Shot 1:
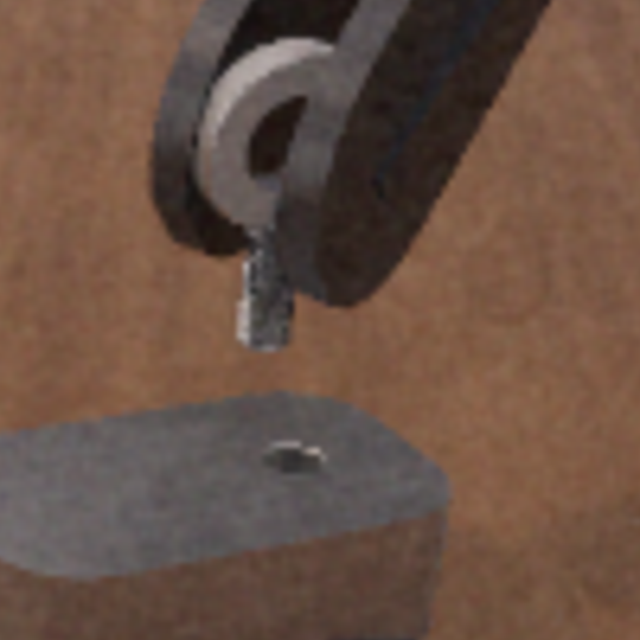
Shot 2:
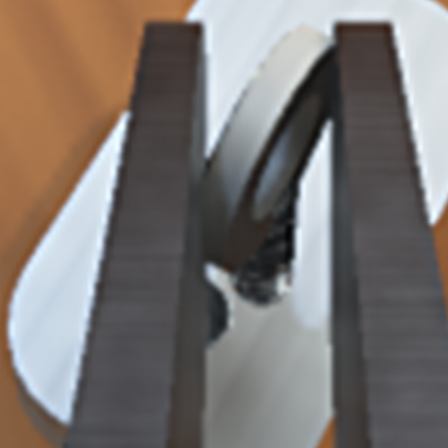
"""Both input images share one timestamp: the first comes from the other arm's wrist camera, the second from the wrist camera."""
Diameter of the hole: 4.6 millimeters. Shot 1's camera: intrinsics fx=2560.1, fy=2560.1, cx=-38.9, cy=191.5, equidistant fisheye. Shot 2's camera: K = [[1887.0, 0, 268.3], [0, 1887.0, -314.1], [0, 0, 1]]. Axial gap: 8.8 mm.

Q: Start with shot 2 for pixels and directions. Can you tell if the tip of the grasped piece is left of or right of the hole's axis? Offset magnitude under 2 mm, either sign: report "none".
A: right
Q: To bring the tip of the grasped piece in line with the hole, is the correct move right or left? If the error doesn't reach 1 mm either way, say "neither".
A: left
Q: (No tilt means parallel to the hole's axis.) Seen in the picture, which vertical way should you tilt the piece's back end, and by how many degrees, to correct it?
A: Down, 10°
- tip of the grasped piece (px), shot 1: (263, 338)
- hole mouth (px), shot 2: (194, 312)
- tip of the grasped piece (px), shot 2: (261, 277)
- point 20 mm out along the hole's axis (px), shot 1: (325, 208)
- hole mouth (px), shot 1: (293, 459)
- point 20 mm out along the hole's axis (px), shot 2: (216, 230)
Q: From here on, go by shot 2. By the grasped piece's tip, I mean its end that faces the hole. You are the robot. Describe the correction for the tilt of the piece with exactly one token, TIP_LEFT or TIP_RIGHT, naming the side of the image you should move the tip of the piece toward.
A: TIP_LEFT
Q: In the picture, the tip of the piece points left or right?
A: right
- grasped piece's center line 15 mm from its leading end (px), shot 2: (267, 165)
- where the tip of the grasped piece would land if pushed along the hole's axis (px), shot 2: (249, 310)
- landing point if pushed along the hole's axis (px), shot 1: (250, 446)
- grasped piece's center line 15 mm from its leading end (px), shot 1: (281, 162)
